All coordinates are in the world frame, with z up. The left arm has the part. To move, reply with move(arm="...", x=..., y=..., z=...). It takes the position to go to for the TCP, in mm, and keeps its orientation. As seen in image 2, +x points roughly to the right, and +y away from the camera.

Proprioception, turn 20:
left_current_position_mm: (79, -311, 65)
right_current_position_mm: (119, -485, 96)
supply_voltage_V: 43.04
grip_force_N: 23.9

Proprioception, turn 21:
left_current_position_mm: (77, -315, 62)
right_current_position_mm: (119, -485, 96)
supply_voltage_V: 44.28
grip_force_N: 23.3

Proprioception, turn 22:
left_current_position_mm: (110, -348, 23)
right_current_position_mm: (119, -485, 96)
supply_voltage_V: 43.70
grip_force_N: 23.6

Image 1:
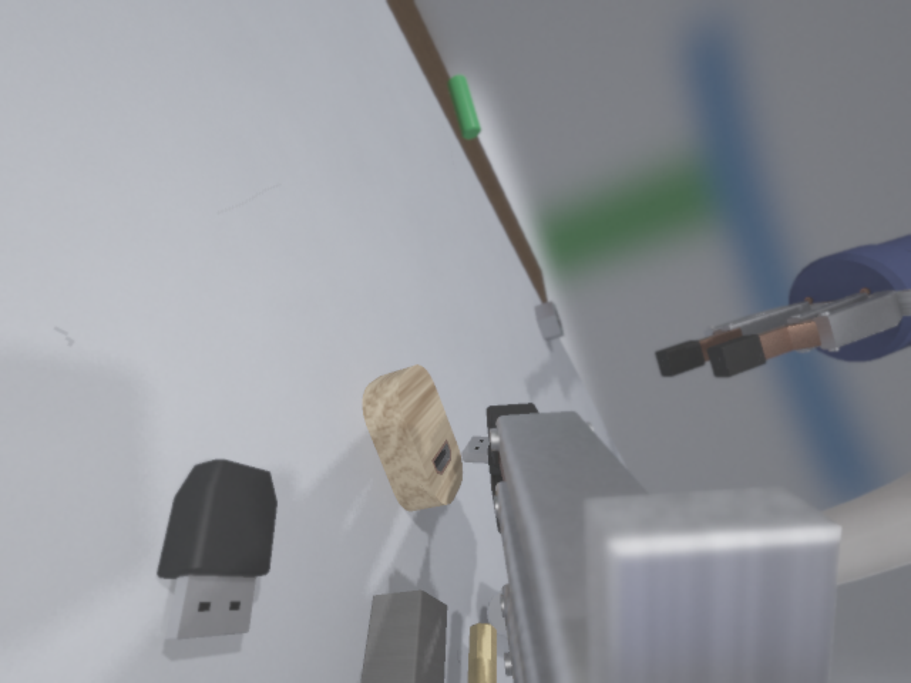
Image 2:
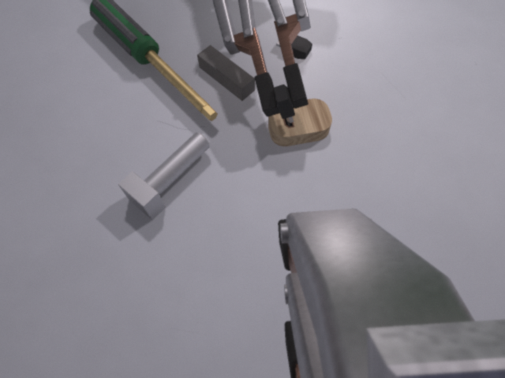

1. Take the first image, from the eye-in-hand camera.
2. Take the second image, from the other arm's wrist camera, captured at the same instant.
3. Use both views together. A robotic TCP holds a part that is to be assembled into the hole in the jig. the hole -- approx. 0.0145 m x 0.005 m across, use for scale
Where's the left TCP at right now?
(110, -348, 23)
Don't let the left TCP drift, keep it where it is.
move(arm="left", x=110, y=-348, z=23)
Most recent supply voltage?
43.70 V
